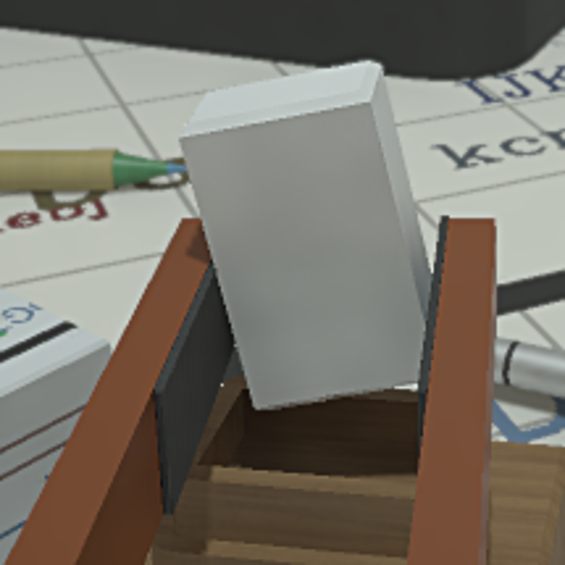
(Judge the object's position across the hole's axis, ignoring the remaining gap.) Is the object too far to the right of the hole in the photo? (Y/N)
Y

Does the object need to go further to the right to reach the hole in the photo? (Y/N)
N

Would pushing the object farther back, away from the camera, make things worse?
Yes

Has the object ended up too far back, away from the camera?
Yes

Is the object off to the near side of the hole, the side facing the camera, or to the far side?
far

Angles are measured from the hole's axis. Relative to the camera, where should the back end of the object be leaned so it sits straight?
Toward the camera

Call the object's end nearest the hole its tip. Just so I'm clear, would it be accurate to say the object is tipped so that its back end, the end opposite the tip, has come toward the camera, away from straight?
No

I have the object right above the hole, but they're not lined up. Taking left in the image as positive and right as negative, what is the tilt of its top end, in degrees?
11°

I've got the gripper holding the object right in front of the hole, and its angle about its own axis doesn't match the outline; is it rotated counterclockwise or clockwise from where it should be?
It's rotated 8° counterclockwise from where it should be.

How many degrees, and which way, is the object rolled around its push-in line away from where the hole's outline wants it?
8° counterclockwise.

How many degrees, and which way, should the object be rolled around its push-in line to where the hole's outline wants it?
8° clockwise.
